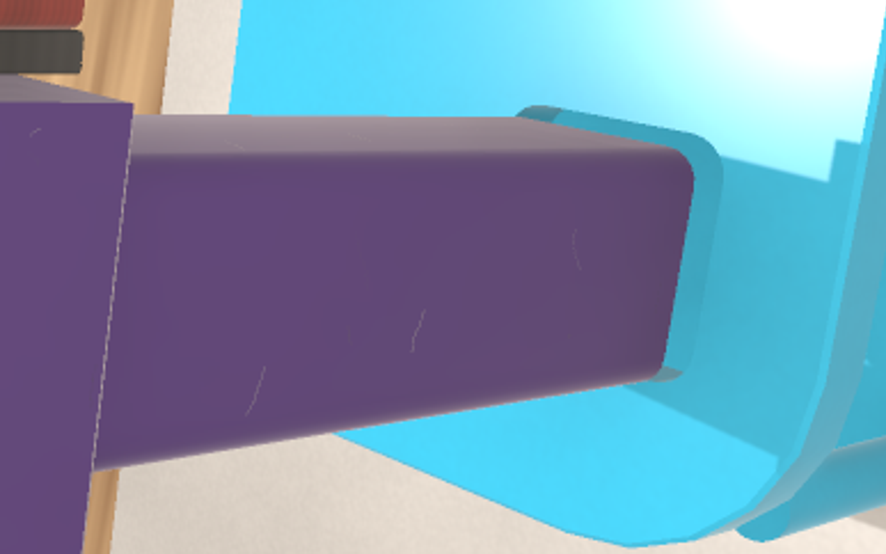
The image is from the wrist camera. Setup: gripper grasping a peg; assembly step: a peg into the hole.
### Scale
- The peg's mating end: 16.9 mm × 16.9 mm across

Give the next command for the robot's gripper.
It's lined up and straight, so slide it straight in.
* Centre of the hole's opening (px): (595, 239)
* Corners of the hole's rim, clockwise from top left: (511, 98), (730, 140), (686, 393), (477, 325)
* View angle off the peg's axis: 34°
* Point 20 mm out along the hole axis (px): (419, 253)
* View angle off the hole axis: 33°
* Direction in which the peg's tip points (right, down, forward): [0.79, -0.01, 0.61]
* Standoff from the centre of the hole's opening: 2.1 mm
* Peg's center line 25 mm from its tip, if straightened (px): (342, 264)
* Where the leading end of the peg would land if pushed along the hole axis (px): (590, 244)
